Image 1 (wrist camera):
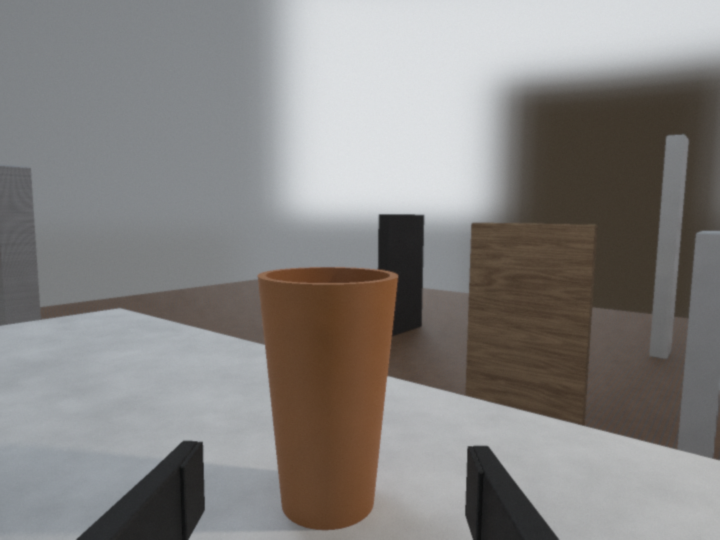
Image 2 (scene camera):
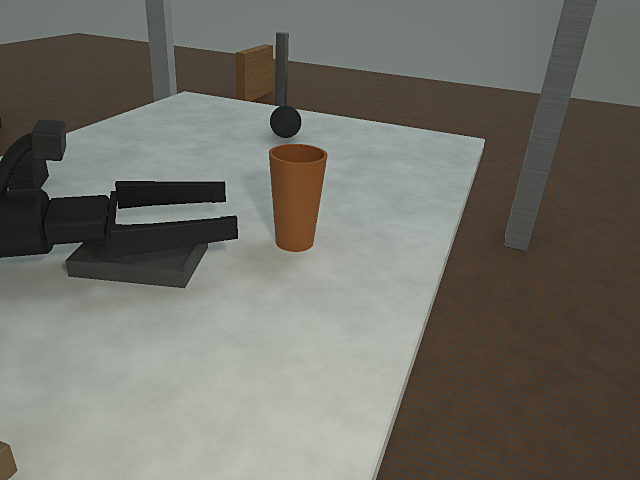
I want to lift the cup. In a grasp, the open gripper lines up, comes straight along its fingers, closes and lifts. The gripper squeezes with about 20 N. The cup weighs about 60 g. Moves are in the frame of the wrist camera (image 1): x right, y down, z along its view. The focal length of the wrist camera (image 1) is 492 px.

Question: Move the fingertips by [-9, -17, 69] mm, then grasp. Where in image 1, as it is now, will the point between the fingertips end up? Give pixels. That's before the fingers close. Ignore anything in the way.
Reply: [322, 378]

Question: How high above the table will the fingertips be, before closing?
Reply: 62 mm

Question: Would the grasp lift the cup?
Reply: Yes

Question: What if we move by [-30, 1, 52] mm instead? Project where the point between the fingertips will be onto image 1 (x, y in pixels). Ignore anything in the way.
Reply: [269, 429]
